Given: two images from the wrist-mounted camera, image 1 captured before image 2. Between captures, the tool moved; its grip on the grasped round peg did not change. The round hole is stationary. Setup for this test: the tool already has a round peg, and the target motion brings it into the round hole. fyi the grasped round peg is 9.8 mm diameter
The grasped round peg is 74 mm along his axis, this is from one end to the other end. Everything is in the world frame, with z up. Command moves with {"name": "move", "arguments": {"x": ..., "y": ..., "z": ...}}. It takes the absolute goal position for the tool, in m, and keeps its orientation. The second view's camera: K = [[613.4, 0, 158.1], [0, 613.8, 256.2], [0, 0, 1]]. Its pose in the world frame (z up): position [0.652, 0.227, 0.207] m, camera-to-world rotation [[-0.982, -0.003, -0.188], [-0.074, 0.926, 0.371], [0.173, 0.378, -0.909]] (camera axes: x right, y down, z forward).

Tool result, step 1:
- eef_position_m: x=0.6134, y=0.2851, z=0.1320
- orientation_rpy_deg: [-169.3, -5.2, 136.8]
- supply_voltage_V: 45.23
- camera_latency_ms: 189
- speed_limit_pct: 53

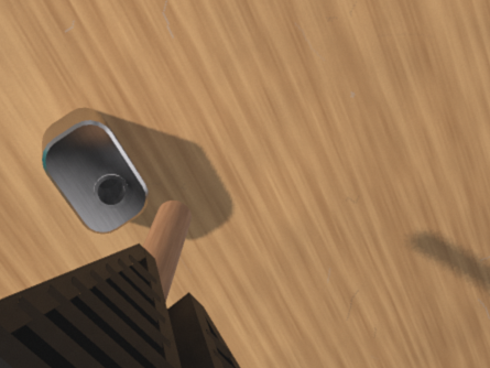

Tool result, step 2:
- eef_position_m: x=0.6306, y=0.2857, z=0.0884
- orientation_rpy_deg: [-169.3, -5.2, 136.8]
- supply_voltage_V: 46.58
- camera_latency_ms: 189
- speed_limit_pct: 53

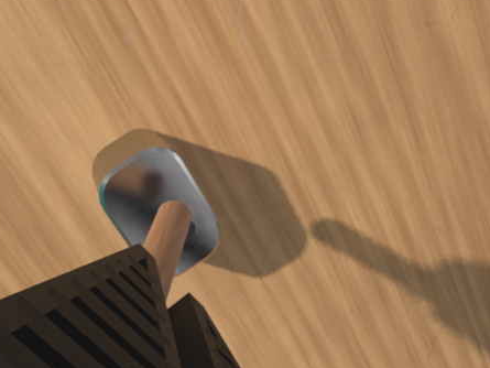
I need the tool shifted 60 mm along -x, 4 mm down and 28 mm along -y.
{"name": "move", "arguments": {"x": 0.5706, "y": 0.2577, "z": 0.0844}}

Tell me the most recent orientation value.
[-169.3, -5.2, 136.8]

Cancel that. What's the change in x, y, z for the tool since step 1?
x=0.0172, y=0.0006, z=-0.0436
